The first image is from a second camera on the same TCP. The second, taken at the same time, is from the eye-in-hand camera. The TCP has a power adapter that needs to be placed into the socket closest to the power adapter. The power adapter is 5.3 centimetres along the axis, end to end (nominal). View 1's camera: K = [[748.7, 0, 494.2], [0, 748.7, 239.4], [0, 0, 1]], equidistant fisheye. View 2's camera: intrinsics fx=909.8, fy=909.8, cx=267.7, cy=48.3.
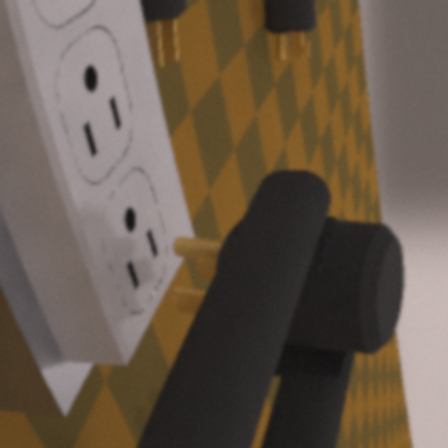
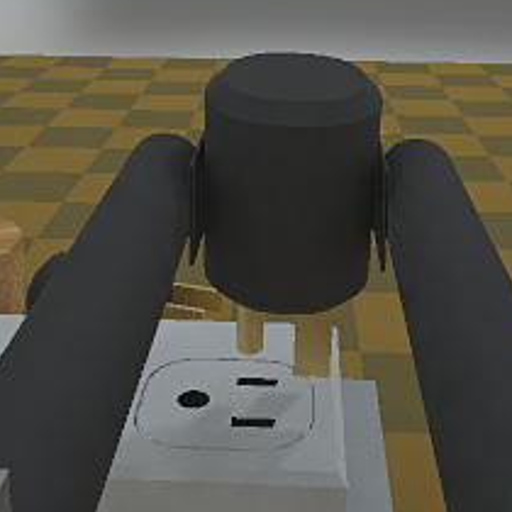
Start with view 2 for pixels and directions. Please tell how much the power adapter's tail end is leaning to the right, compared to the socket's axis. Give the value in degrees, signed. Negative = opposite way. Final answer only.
+1.1
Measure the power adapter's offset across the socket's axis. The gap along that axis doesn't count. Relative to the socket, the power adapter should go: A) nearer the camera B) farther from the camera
A
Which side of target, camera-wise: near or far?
Far.
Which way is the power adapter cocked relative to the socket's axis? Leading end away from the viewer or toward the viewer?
away
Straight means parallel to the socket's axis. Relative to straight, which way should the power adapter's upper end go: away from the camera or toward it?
Its upper end should go away from the camera.
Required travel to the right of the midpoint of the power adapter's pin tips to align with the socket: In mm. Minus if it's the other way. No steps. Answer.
-9.9
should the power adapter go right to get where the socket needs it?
no
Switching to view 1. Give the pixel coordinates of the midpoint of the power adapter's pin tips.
(182, 266)
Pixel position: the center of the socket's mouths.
(137, 240)
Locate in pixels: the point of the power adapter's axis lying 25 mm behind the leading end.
(275, 277)
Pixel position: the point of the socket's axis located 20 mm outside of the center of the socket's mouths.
(214, 239)
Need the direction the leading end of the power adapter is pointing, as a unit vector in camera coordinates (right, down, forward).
[-0.99, -0.09, 0.12]
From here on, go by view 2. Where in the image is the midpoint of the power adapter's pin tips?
(282, 350)
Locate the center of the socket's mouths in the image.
(226, 400)
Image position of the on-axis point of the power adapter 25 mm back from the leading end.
(287, 227)
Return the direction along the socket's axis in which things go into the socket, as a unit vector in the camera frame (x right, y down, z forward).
[-0.01, 0.98, 0.18]
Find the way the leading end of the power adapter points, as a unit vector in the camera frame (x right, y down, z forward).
[-0.03, 0.94, 0.33]
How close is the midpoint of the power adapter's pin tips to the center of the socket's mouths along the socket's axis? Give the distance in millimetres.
8.2 mm
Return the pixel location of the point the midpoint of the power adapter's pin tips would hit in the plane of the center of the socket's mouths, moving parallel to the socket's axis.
(281, 392)
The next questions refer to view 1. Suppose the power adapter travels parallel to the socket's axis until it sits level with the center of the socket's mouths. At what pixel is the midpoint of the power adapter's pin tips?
(152, 266)
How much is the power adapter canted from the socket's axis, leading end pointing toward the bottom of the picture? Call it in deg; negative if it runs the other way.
-6.2
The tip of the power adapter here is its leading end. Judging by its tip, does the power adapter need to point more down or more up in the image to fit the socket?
down
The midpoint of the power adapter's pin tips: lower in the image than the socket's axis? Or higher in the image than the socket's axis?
lower
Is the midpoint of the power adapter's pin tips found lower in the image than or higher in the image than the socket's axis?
lower
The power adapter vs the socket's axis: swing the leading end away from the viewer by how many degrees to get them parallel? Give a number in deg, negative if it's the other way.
-6.2
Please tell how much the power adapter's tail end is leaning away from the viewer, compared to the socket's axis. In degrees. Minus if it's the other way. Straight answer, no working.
-6.2
